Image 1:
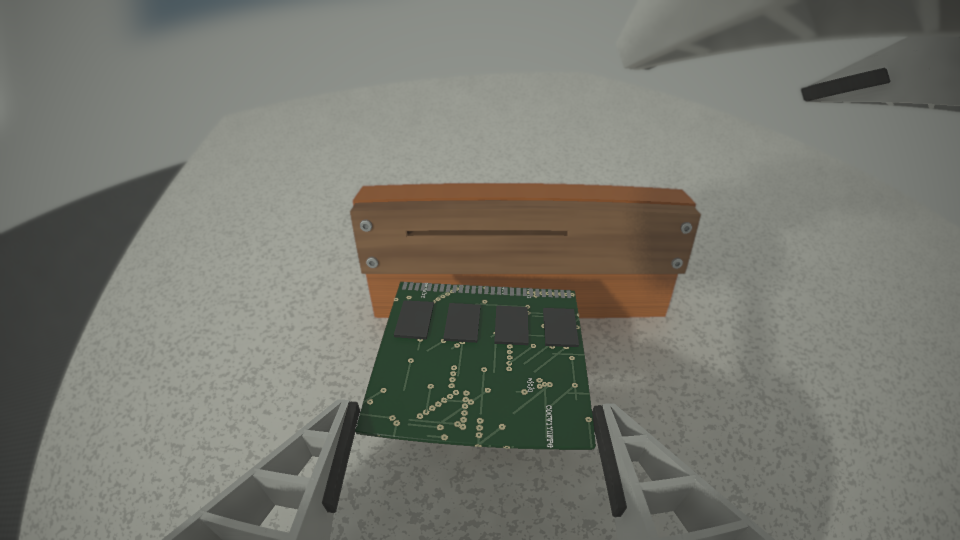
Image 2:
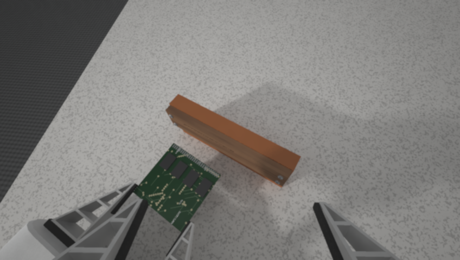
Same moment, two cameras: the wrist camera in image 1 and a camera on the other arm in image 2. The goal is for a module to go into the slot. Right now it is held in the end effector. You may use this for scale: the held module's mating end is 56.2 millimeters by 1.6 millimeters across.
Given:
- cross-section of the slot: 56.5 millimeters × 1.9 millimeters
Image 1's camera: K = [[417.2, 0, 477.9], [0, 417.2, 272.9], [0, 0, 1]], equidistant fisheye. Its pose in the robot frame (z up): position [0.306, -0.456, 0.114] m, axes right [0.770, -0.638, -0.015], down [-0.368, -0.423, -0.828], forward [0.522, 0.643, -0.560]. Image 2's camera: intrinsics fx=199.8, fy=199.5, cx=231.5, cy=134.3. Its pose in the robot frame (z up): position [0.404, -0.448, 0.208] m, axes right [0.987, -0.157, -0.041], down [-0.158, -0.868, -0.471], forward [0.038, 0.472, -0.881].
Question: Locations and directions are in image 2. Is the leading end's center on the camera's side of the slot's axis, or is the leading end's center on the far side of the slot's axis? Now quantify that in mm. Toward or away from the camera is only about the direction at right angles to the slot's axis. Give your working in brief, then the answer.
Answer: Image 2: leading end at (196, 158), slot at (207, 137)
Image 1: leading end at (487, 287), slot at (487, 233)
Let g be the gap along the axis, d the offset away from image 2's camera, and s the offset to the right in image 2
s ≈ 3.3 mm
In image 2 it looks 21.6 mm out along the axis: 0.95 g + 0.3 d = 21.6
In image 1 it looks 17.2 mm out along the axis: 0.48 g + 0.82 d + 0.32 s = 17.2
Solving: g = 20.3 mm, d = 7.8 mm
Final answer: Far side, 7.8 mm

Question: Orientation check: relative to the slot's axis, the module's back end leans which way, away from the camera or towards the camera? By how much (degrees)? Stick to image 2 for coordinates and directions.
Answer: Away, 5°

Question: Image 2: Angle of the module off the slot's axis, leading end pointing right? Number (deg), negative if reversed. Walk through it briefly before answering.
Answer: Leading end at (196, 158)
50 mm back along its center line: (160, 205)
If it were straight, that would be at (160, 206)
The difference has a component of 0.6 px left
At about 1.19 px/mm, that's 0.6 / 1.19 = 0.5 mm
Its back end leans asin(0.5 / 50) = 1° that way, so its leading end points right
Final answer: 1

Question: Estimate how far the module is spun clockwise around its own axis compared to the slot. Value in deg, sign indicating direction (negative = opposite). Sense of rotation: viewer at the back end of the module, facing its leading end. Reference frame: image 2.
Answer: 2
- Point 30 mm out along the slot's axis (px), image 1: (486, 283)
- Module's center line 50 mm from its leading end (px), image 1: (475, 425)
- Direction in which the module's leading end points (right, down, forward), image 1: [0.07, -0.62, 0.78]
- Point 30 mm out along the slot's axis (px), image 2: (187, 163)
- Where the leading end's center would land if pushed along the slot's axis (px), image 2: (209, 141)
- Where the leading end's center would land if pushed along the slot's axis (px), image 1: (487, 254)
